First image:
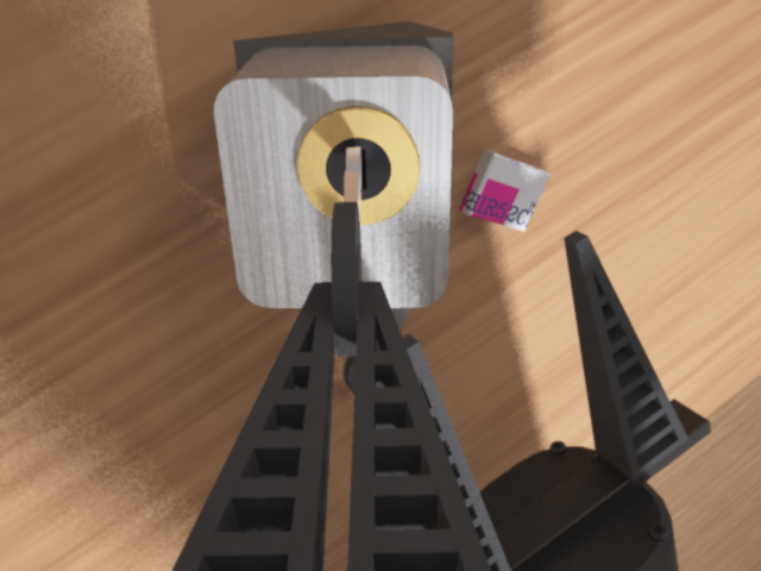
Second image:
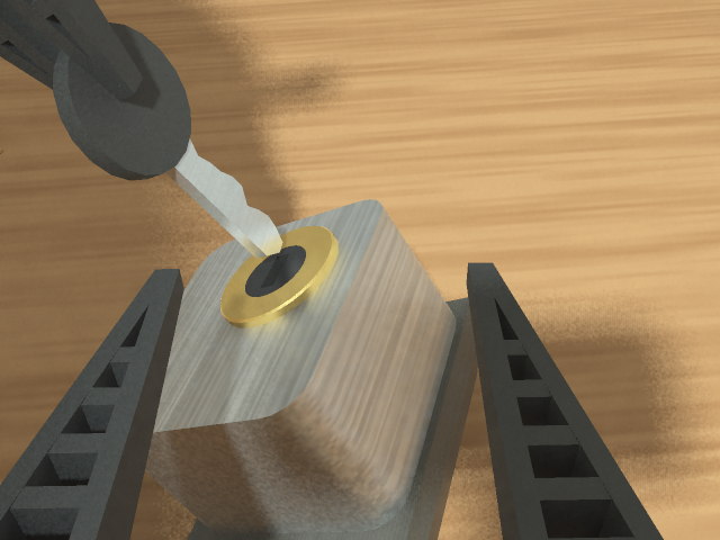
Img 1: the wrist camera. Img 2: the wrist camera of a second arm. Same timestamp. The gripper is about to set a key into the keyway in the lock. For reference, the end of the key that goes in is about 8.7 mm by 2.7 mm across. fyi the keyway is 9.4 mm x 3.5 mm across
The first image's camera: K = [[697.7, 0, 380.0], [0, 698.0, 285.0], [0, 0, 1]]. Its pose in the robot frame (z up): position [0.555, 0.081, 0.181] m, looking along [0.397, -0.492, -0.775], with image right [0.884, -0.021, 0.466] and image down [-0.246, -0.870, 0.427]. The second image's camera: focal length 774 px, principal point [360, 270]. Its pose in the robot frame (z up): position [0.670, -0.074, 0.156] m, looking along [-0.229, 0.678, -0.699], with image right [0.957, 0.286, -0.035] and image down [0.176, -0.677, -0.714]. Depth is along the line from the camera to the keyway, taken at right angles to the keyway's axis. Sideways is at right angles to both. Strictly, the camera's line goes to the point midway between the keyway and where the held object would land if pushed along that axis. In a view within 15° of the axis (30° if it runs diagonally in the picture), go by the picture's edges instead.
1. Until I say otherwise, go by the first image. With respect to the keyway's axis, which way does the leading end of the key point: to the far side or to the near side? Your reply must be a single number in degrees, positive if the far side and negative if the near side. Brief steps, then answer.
If it were straight, the key would be seen about 19° from end-on
It's seen about 30° from end-on
Its tail end leans 30 - 19 = 11° to the far side, so its leading end points to the near side
Final answer: -11
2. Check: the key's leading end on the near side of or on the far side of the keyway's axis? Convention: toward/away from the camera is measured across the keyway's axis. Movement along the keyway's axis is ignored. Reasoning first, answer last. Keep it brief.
The first image: leading end at [354, 152], keyway at [358, 169]
The second image: leading end at [276, 248], keyway at [275, 270]
Let g be the gap along the axis, d the offset away from the first image's camera, and s the offset to the right in the first image
s ≈ -1.5 mm
In the first image it looks -3.5 mm out along the axis: 0.35 g + 0.94 d + 0.01 s = -3.5
In the second image it looks 3.5 mm out along the axis: 0.9 g - 0.24 d - 0.37 s = 3.5
Solving: g = 2.1 mm, d = -4.5 mm
Final answer: near side
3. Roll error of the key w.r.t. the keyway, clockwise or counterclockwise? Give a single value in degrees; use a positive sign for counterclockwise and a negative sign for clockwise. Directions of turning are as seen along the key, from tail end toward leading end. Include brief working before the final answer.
Across its leading end, its midline runs from [348, 152] to [360, 152]
Matched to the keyway, that would run from [348, 152] to [360, 152]
So it's rolled about 0°
Final answer: 0
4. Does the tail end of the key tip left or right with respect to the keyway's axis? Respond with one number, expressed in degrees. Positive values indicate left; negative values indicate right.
-4
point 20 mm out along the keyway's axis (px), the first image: [352, 205]
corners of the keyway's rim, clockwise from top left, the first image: [349, 149], [365, 149], [366, 189], [351, 189]
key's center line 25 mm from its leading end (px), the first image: [351, 219]
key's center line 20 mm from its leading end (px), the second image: [212, 186]
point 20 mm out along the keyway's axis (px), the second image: [216, 195]
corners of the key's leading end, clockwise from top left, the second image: [272, 245], [282, 242], [279, 252], [269, 255]
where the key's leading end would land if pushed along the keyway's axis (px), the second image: [281, 255]
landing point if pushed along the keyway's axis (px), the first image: [355, 149]
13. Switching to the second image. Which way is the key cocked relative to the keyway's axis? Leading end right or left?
right
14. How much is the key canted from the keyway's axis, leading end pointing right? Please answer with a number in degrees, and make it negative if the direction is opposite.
7
